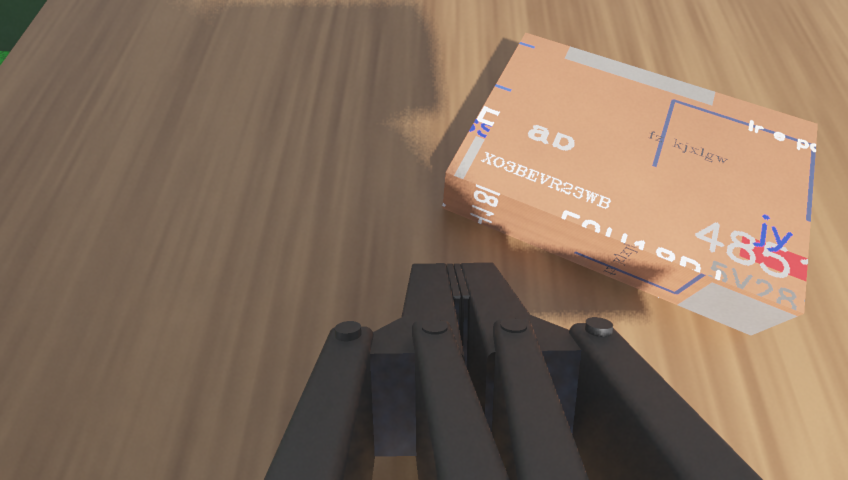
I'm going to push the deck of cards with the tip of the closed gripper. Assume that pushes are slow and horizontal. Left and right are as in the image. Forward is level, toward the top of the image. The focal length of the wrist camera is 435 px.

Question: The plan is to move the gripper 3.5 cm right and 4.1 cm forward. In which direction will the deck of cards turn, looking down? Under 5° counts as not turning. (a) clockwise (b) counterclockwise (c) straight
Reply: a
